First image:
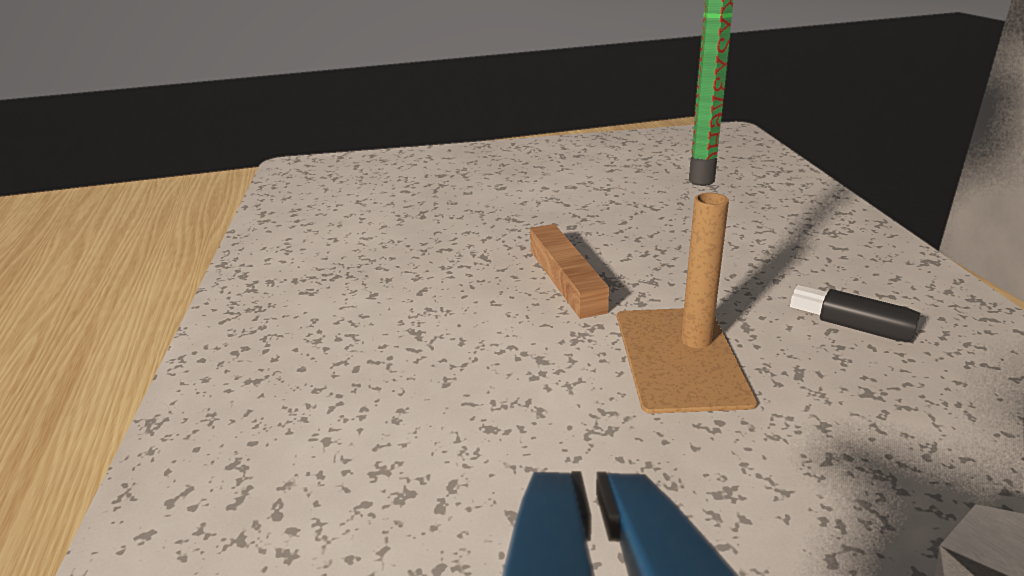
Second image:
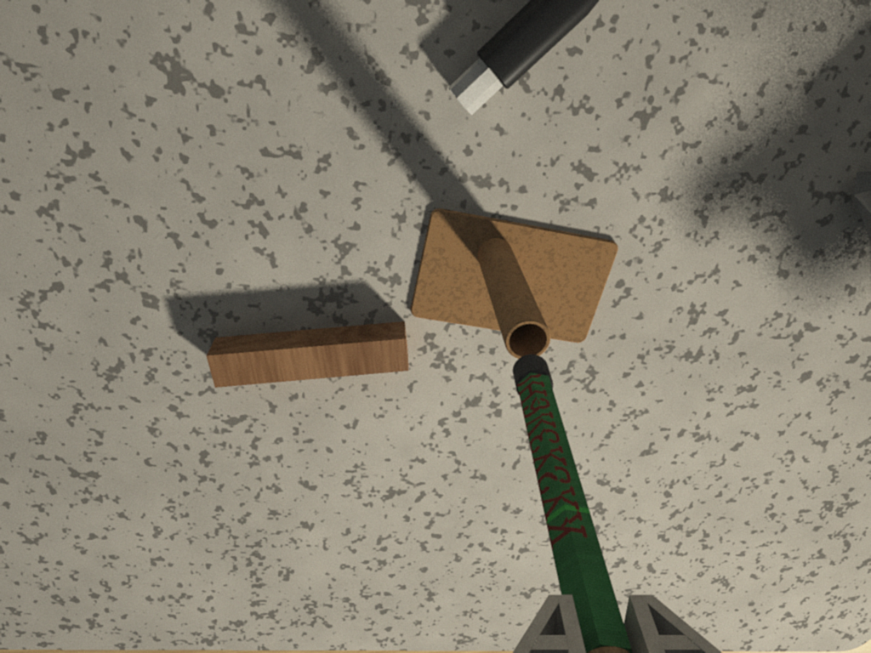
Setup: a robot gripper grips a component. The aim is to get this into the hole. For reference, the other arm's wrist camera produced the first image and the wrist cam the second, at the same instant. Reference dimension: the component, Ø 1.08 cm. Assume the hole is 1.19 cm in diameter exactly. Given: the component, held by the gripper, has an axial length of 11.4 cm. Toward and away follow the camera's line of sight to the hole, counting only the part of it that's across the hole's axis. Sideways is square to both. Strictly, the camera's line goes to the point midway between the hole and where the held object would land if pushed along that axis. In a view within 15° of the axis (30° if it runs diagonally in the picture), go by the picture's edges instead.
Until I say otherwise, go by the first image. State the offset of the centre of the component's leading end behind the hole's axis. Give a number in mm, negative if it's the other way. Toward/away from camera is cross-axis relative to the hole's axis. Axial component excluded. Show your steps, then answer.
The first image: leading end at (701, 182), hole at (711, 198)
The second image: leading end at (530, 368), hole at (527, 340)
Let g be the gap along the axis, d the offset away from the first image's camera, and s the offset to the right in the first image
s ≈ -4.9 mm
In the first image it looks 6.4 mm out along the axis: 0.92 g + 0.38 d = 6.4
In the second image it looks 8.1 mm out along the axis: 0.52 g - 0.66 d - 0.55 s = 8.1
Solving: g = 7.8 mm, d = -2.0 mm
Answer: -2.0

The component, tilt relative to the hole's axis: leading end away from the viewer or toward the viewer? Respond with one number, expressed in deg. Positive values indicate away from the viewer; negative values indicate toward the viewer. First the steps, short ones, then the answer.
If it were straight, the component would be seen about 69° from end-on
It's seen about 73° from end-on
Its rear end leans 73 - 69 = 4° away from the viewer, so its leading end points toward the viewer
Answer: -4

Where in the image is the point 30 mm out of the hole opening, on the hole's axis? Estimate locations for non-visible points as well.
(719, 130)

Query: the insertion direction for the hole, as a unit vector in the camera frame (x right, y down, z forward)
[0.04, 0.87, 0.50]

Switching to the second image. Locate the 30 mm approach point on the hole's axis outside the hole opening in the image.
(548, 394)

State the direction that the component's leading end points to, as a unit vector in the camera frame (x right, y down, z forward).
[0.00, -0.45, 0.89]

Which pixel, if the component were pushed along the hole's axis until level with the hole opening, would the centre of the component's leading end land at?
(525, 355)

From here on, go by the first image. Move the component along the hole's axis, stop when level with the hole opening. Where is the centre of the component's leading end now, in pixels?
(699, 199)

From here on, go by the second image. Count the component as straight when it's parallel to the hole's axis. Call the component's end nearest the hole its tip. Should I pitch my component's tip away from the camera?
No.

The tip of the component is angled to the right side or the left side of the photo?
It is angled to the right side.

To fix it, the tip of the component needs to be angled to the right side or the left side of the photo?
It needs to be angled to the left side.
